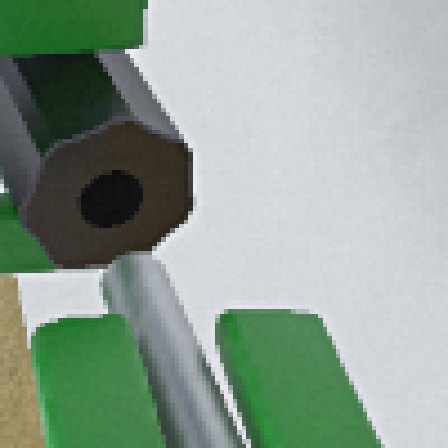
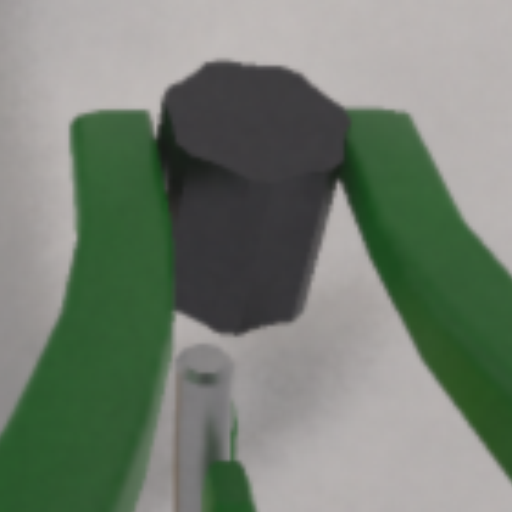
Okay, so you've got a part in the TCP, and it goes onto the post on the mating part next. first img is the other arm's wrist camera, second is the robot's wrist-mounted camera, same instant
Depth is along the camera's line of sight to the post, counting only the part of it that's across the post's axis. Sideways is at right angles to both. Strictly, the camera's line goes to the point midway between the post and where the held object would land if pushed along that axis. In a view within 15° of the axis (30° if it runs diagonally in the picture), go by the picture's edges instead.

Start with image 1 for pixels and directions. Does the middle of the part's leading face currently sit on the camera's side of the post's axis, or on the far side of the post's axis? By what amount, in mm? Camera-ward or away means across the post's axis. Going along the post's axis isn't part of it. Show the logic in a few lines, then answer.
Image 1: leading end at [110, 199], post at [131, 278]
Image 2: leading end at [225, 269], post at [204, 358]
Let g be the gap along the axis, d the offset away from image 1's camera, and s the offset to the right in image 1
s ≈ 0.9 mm
In image 1 it looks 7.2 mm out along the axis: 0.54 g - 0.84 d + 0.01 s = 7.2
In image 2 it looks 8.3 mm out along the axis: 0.72 g + 0.15 d + 0.68 s = 8.3
Solving: g = 11.0 mm, d = -1.5 mm
Final answer: Camera's side, 1.5 mm
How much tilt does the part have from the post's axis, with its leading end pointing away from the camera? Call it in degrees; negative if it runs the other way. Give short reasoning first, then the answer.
Leading end at [110, 199]
10 mm back along its center line: [80, 143]
If it were straight, that would be at [90, 151]
The difference has a component of 12.4 px towards the camera
At about 9.35 px/mm, that's 12.4 / 9.35 = 1.3 mm
Its rear end leans asin(1.3 / 10) = 7° that way, so its leading end points away from the camera
Final answer: 7
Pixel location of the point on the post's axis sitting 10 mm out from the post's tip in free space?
[108, 222]
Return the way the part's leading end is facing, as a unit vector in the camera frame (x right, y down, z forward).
[0.17, 0.54, -0.82]
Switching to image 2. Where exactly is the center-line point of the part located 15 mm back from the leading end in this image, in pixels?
[249, 150]
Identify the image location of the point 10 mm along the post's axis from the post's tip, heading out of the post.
[207, 280]
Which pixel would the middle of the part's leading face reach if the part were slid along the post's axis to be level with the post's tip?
[221, 355]
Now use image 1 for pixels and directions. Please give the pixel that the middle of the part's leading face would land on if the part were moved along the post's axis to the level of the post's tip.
[136, 260]
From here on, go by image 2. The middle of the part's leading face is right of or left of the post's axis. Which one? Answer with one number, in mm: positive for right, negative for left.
1.7
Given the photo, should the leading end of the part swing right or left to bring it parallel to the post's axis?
Right
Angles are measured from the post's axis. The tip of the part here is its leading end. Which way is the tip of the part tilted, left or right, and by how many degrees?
Left, 7 degrees
